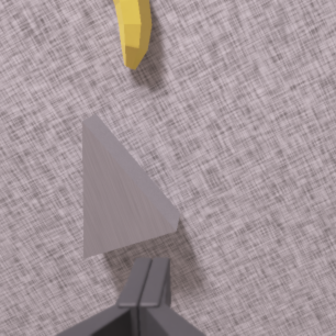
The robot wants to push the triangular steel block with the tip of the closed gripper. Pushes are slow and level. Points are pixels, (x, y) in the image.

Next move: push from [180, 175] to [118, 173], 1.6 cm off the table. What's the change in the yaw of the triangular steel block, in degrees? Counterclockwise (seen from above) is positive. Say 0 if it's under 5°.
24
